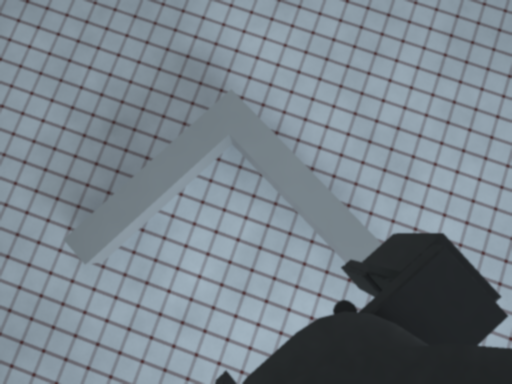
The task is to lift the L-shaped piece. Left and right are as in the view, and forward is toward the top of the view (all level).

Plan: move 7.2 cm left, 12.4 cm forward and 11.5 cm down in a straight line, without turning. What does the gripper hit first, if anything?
The L-shaped piece
